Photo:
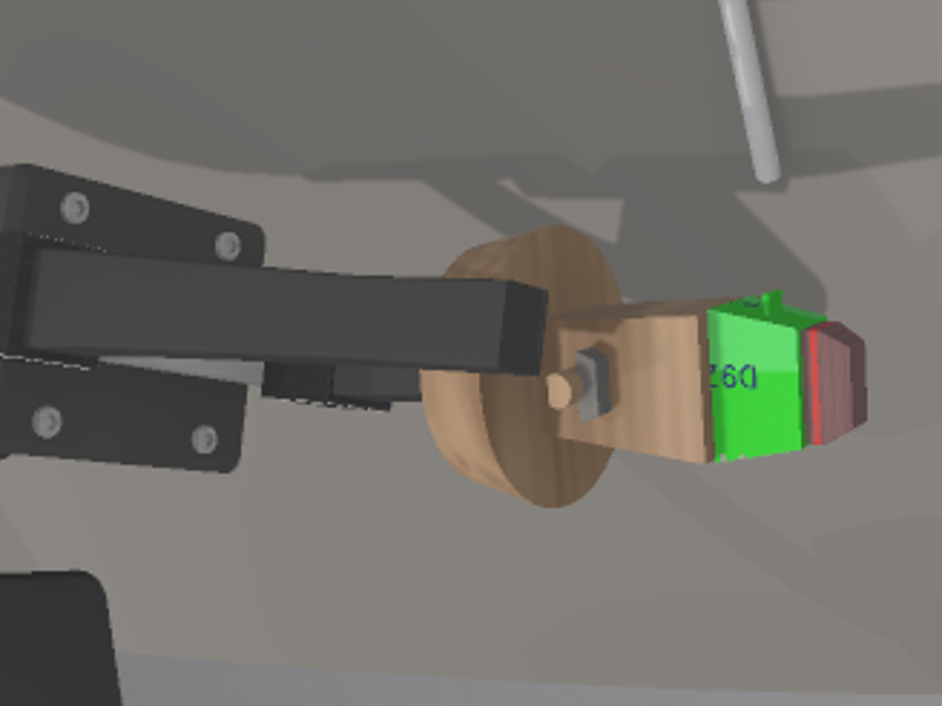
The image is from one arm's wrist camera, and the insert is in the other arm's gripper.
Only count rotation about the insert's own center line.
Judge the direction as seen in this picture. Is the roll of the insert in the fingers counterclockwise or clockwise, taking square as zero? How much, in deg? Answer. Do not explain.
counterclockwise, 18 degrees
